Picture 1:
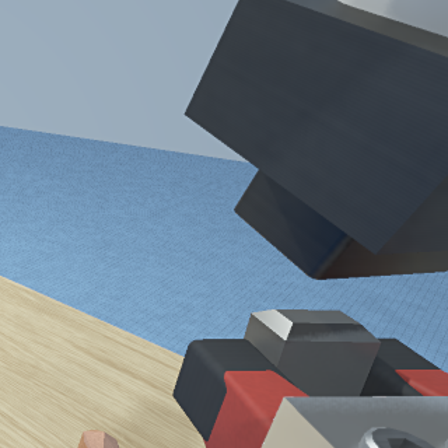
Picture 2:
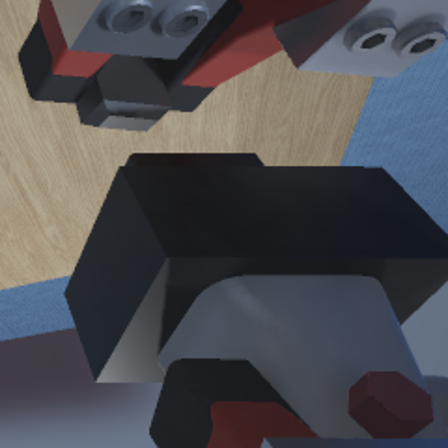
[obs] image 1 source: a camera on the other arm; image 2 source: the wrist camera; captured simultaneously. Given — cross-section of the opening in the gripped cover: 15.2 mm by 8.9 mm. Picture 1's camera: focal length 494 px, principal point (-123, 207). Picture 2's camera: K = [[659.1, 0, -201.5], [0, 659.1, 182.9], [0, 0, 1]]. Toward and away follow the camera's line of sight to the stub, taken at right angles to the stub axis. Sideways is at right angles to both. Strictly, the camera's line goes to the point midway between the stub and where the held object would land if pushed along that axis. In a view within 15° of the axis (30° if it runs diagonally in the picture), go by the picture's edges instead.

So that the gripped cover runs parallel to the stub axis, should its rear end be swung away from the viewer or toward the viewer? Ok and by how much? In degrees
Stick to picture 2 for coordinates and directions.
away, 16°
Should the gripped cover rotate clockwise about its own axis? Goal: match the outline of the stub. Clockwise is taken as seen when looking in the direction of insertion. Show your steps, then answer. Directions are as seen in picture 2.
Across its leading end, its midline runs from (115, 184) to (238, 185)
Matched to the stub, that would run from (119, 176) to (232, 193)
So it's rolled about 10° anticlockwise
Answer: yes
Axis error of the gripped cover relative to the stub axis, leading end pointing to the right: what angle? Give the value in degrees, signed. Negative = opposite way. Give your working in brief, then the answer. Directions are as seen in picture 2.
Leading end at (176, 184)
30 mm back along its center line: (262, 328)
If it were straight, that would be at (234, 355)
The difference has a component of 34.1 px to the right
At about 7.91 px/mm, that's 34.1 / 7.91 = 4.3 mm
Its rear end leans asin(4.3 / 30) = 8° that way, so its leading end points to the left
Answer: -8
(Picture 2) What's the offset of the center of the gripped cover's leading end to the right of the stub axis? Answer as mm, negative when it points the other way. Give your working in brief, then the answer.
Leading end at (176, 184), stub at (128, 124)
Gap along the axis ≈ 14.2 mm
Pushed straight on, it lands at (154, 118)
Its miss has a component of 26.2 px to the right
Scale that way ≈ 6.02 px/mm
Offset = 26.2 / 6.02 = 4.4 mm
Answer: 4.4
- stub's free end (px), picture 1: (316, 316)
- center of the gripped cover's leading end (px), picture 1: (333, 239)
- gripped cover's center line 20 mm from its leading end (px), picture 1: (437, 111)
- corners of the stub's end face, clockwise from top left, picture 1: (274, 309), (339, 310), (360, 323), (292, 322)
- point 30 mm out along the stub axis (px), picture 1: (382, 126)
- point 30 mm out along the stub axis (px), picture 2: (175, 273)
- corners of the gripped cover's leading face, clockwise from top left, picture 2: (129, 151), (258, 151), (219, 215), (101, 215)
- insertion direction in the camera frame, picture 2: [-0.01, -0.87, 0.49]
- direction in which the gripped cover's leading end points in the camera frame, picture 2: [0.01, -0.68, 0.73]
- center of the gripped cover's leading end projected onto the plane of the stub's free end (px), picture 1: (304, 324)
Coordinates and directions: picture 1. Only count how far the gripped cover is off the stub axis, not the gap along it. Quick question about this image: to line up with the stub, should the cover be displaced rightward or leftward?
It should be displaced rightward.
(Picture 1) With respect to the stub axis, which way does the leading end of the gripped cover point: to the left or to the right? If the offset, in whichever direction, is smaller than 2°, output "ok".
left
